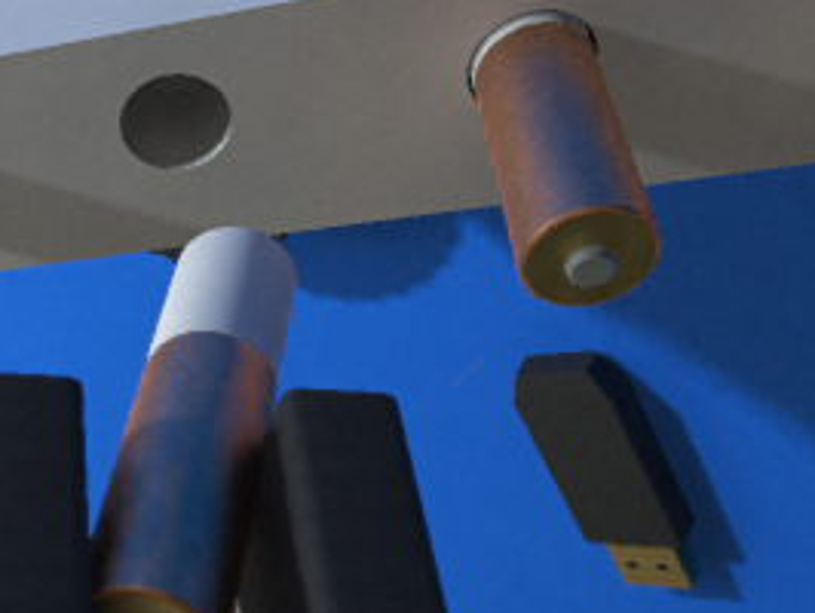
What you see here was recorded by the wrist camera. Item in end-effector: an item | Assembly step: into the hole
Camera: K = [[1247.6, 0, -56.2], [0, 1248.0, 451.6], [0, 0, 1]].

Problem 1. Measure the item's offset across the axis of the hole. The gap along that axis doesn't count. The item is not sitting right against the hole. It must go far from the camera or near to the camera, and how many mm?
Far from the camera, by 1.0 mm.
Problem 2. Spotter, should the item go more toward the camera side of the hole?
No
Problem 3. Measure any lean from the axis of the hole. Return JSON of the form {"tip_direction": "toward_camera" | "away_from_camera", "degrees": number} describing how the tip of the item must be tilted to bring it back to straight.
{"tip_direction": "toward_camera", "degrees": 7.4}
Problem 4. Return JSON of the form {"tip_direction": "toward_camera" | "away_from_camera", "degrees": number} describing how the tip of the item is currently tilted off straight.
{"tip_direction": "away_from_camera", "degrees": 7.4}
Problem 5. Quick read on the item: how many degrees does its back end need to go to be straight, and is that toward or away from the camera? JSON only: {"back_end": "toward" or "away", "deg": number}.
{"back_end": "away", "deg": 7.4}
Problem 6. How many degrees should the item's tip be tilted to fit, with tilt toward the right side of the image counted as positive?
-8.1°
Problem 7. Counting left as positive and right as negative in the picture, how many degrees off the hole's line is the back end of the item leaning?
8.1°
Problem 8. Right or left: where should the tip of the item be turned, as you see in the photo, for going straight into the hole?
left
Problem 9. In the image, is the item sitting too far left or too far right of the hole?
Right
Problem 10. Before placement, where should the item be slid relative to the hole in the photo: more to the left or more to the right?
It should be slid more to the left.
